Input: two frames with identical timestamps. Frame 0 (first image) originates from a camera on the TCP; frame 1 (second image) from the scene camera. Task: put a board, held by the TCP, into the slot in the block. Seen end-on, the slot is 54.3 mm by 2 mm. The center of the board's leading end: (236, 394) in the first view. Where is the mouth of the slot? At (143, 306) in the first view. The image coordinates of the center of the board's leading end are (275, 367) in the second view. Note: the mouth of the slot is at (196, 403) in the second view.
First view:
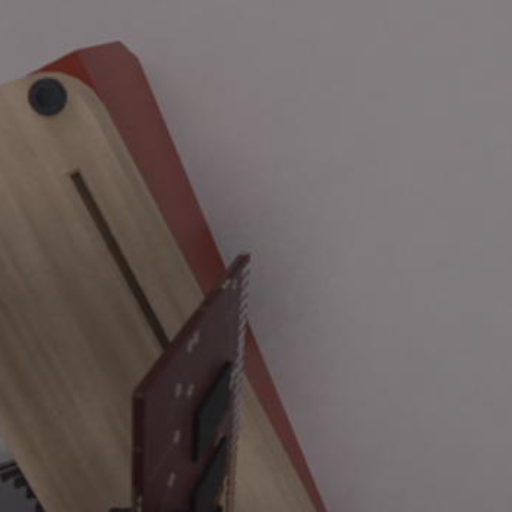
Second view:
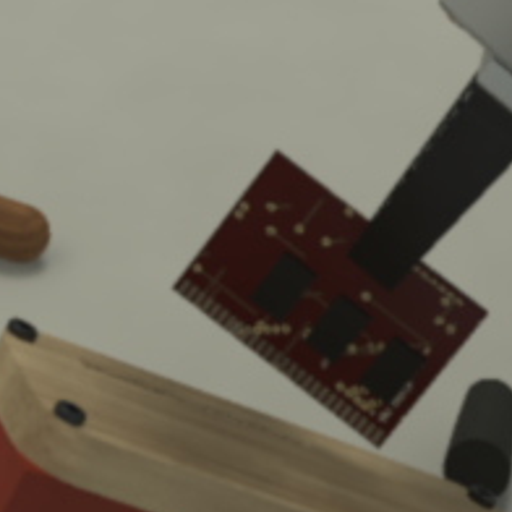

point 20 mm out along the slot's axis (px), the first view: (123, 353)
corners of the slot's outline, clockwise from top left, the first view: (69, 178), (78, 173), (214, 427), (205, 431)
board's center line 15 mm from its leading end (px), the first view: (206, 449)
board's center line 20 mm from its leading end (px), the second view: (327, 300)
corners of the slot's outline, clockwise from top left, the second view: (84, 360), (303, 440), (306, 444), (86, 365)
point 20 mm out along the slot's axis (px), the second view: (242, 318)
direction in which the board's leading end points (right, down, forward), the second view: [-0.53, 0.77, 0.36]
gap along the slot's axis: 9 mm
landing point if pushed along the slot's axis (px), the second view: (254, 406)
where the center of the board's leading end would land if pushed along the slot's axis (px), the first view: (239, 369)

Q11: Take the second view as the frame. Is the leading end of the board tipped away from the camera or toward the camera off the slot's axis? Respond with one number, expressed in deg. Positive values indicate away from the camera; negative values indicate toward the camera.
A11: 16

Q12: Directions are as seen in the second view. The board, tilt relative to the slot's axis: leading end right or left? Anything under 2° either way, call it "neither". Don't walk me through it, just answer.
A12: left

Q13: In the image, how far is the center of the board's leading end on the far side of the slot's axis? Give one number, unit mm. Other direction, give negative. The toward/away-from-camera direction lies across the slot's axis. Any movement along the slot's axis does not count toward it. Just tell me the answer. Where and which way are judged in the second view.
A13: 18

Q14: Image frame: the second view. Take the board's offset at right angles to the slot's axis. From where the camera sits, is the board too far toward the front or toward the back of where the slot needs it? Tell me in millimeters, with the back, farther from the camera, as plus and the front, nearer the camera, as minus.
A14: +18 mm

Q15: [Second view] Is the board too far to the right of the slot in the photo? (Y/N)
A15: Y

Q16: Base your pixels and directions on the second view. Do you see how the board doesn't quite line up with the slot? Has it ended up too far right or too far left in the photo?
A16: It's ended up too far right.

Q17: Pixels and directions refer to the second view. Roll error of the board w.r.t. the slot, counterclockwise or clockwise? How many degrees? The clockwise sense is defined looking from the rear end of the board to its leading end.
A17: clockwise, 31°

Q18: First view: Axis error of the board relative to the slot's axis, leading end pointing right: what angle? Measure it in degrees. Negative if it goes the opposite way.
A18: 14

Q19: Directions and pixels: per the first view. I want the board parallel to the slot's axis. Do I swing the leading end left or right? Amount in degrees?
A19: left, 14°
